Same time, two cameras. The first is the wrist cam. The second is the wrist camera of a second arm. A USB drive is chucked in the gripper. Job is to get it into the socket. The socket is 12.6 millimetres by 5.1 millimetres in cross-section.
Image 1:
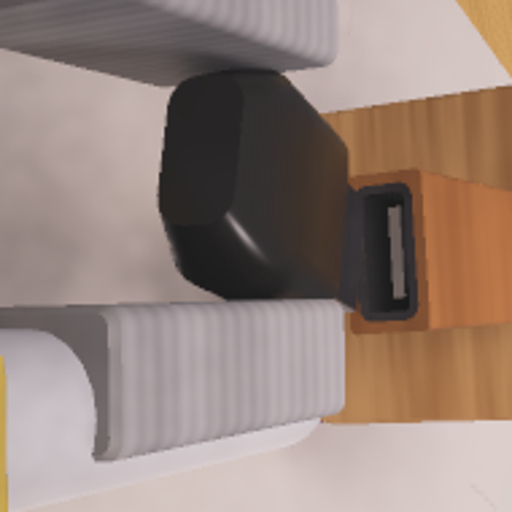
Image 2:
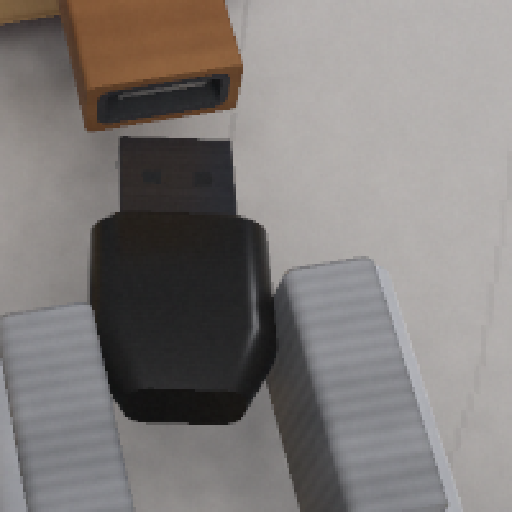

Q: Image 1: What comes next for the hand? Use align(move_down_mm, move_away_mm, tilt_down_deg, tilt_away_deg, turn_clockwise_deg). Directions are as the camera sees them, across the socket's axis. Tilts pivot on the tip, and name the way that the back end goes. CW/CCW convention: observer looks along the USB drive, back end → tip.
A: align(-0.5, -2.5, 13, 11, -3)
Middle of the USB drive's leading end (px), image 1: (340, 254)
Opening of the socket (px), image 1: (385, 252)
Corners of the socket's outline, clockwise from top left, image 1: (360, 195), (403, 190), (410, 310), (367, 313)
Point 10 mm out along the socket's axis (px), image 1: (335, 249)
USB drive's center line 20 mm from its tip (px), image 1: (262, 196)
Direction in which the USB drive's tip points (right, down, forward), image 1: [0.16, 0.23, 0.96]
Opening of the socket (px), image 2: (163, 99)
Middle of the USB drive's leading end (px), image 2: (173, 150)
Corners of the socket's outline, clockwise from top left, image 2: (106, 96), (222, 77), (218, 101), (105, 119)
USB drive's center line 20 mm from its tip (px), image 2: (180, 304)
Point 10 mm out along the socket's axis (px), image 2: (184, 180)
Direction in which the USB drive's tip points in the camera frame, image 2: [0.01, -0.70, 0.71]
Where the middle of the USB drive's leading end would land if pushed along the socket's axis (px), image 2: (163, 110)
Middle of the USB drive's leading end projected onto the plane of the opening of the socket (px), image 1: (364, 256)
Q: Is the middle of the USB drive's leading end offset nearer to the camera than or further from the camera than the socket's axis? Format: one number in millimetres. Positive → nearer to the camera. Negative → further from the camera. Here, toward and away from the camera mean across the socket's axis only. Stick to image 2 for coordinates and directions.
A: -3
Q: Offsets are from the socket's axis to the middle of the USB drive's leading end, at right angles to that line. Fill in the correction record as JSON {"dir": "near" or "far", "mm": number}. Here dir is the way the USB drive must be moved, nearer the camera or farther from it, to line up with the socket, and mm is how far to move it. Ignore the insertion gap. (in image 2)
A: {"dir": "near", "mm": 3}
